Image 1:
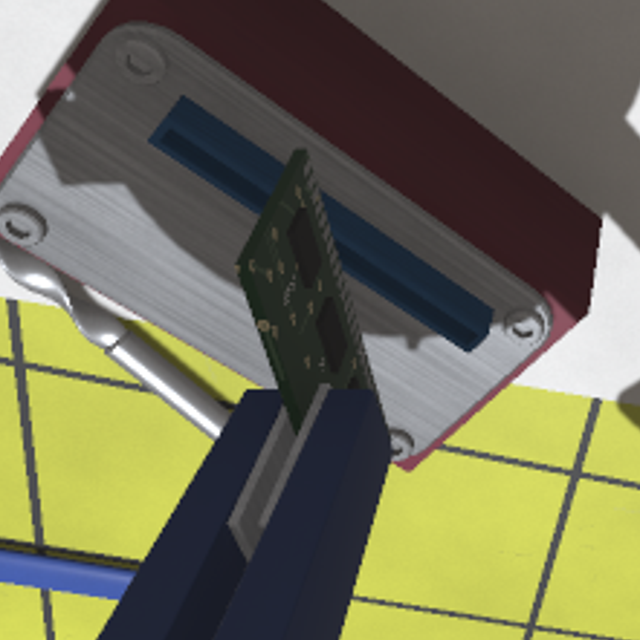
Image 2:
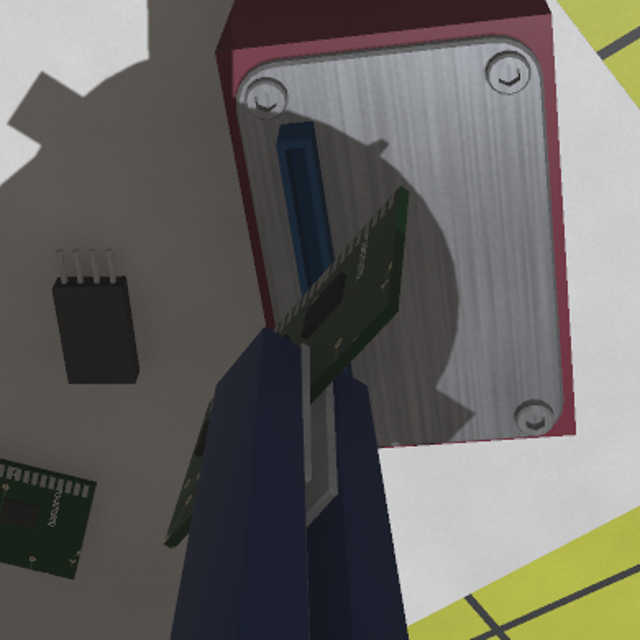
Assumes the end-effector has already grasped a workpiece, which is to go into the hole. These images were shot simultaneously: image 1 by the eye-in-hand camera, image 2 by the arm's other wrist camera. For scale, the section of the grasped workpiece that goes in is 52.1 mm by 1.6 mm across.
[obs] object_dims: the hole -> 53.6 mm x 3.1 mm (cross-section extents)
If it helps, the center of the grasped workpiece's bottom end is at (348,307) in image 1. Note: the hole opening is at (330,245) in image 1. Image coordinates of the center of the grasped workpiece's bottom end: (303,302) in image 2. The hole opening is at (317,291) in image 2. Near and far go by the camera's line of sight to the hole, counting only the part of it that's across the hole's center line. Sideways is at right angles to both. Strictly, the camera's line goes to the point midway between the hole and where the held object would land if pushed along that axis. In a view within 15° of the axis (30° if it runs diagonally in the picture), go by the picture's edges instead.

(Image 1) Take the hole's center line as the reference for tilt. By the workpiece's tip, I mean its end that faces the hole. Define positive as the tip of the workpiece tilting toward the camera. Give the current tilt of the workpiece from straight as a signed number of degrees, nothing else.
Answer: -4
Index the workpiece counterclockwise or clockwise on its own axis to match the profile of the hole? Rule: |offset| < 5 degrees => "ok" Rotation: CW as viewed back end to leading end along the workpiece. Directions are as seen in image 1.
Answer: Counterclockwise
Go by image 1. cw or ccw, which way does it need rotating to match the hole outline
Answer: ccw
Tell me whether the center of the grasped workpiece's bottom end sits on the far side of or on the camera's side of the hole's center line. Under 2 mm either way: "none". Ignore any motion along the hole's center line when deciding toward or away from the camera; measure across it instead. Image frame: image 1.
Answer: none
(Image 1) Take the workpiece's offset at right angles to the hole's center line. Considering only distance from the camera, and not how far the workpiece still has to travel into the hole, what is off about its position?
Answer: It is too far from the camera
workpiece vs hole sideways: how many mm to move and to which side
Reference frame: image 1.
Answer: 5.8 mm, left
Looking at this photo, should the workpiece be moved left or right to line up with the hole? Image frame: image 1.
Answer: It should be moved left.
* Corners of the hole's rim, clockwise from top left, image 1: (169,127), (478,335), (467,345), (158,141)
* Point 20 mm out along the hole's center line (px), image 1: (294,322)
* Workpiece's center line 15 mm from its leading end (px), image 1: (327,365)
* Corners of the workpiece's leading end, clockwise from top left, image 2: (398,187), (406,193), (219,404), (211,399)
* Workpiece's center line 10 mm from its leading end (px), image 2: (294,341)
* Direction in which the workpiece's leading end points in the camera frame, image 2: [0.14, -0.40, 0.91]
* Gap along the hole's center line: 11.6 mm
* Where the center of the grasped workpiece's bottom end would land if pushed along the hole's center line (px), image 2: (307,262)
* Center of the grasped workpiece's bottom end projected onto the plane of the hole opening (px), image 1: (365,263)
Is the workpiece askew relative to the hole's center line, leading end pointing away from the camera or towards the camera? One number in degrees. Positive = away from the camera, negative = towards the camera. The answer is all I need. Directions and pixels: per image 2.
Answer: -1
